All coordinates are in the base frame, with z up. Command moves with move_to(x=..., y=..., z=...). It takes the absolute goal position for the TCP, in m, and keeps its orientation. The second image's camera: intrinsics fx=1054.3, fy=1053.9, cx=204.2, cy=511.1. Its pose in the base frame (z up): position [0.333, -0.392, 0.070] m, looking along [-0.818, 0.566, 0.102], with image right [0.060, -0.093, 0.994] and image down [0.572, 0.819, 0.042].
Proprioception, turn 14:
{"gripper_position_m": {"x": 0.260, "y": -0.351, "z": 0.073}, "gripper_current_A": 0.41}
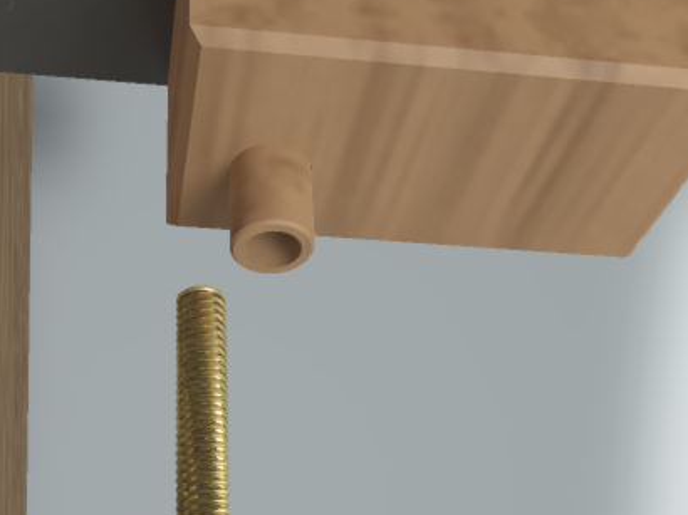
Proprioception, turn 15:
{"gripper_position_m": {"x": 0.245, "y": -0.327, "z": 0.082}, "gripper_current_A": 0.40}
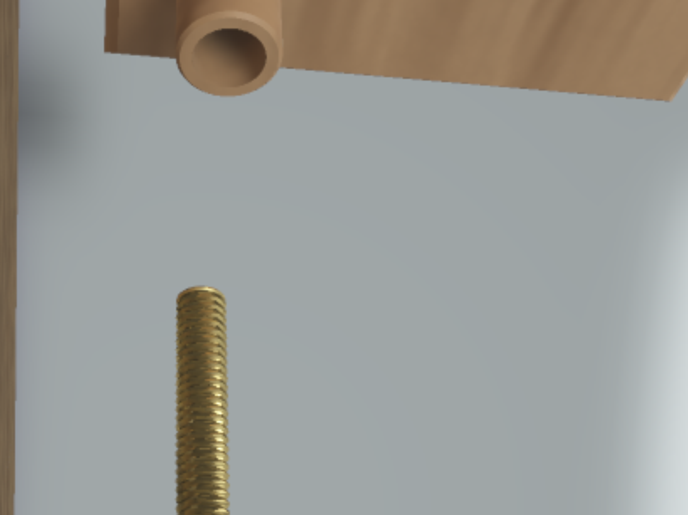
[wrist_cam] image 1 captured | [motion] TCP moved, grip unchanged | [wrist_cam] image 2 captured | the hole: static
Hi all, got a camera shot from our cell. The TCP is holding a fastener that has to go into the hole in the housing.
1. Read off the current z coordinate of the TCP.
0.082 m
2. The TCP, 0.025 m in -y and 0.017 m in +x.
move_to(x=0.262, y=-0.352, z=0.082)
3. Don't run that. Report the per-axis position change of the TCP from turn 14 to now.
{"x": -0.015, "y": 0.024, "z": 0.009}
